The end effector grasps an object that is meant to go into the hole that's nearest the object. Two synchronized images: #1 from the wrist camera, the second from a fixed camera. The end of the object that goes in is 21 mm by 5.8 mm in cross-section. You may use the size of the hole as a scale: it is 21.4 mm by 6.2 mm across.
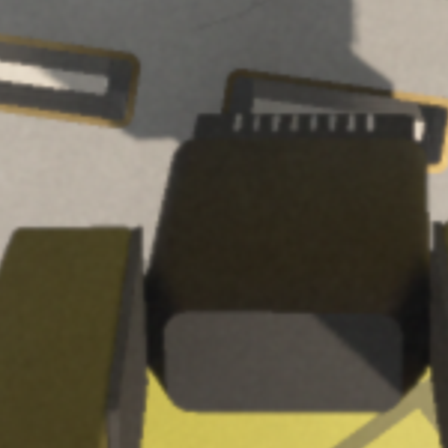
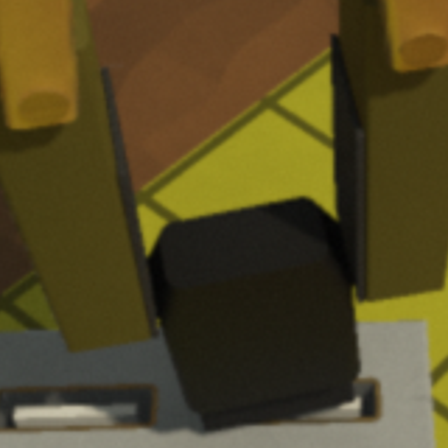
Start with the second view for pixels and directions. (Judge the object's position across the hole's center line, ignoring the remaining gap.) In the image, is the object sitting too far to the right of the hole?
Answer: No

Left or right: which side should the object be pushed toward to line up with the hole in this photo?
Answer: right

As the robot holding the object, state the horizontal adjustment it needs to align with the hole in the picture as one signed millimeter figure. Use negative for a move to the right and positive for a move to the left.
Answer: -3.1 mm

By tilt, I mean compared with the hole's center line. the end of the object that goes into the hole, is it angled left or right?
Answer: right

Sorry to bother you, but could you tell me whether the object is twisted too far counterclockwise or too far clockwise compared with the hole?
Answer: Counterclockwise

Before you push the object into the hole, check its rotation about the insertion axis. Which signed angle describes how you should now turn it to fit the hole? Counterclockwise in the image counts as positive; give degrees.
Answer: -10°

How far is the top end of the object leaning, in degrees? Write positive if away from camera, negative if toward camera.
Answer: -10°

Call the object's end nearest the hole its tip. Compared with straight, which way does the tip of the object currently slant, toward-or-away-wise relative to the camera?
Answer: Away from the camera

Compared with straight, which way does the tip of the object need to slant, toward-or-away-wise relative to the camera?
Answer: Toward the camera

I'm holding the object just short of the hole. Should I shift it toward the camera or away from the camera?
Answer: I should shift it away from the camera.
